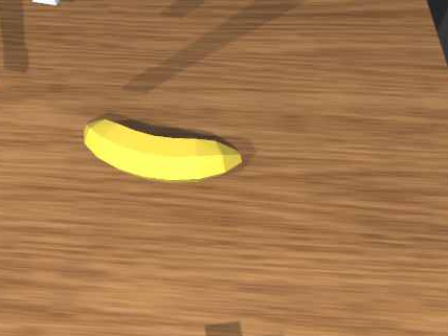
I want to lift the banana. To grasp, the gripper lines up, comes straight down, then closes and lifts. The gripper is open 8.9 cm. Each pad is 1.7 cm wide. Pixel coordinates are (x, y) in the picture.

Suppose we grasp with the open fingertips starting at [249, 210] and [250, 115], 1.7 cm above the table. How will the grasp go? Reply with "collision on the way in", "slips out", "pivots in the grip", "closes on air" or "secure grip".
closes on air
